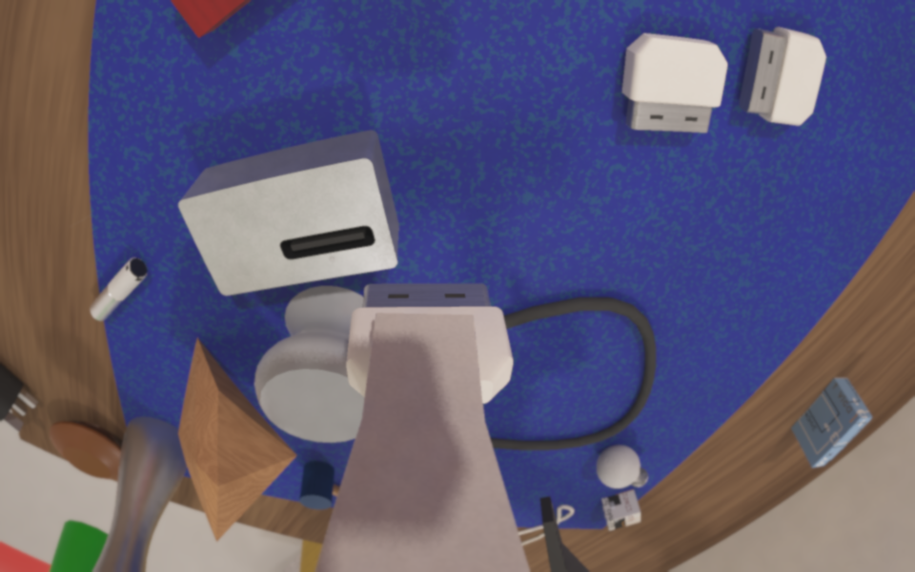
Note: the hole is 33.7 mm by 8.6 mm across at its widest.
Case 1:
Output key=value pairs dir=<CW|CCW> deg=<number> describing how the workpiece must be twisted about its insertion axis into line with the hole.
dir=CCW deg=11

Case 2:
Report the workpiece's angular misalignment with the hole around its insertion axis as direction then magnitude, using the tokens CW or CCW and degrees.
CW 11

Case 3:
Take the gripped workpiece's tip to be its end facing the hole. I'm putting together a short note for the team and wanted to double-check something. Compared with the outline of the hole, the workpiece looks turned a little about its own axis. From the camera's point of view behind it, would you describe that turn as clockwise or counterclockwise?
Clockwise

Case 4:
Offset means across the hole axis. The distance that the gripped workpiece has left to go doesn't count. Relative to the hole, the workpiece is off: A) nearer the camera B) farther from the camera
A

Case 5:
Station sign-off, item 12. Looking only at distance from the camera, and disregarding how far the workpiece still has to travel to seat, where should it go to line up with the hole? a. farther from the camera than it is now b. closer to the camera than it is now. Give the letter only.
a

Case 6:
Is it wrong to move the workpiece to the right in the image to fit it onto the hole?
Yes

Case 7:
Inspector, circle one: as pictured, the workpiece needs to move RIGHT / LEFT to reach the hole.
Left

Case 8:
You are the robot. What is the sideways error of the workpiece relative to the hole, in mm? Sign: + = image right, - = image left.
+31.6 mm
